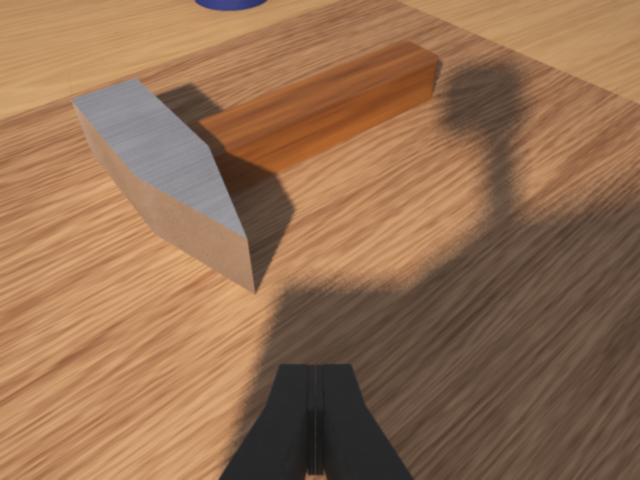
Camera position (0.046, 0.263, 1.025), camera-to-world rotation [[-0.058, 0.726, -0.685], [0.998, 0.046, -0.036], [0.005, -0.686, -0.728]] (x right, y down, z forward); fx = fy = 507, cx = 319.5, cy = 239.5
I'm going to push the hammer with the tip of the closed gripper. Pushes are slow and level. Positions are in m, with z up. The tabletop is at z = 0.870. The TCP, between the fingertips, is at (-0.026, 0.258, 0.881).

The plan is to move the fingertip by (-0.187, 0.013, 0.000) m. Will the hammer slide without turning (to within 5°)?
No

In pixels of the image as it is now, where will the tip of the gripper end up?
(360, 81)

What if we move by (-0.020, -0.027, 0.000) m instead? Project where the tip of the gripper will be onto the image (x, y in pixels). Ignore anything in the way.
(239, 332)
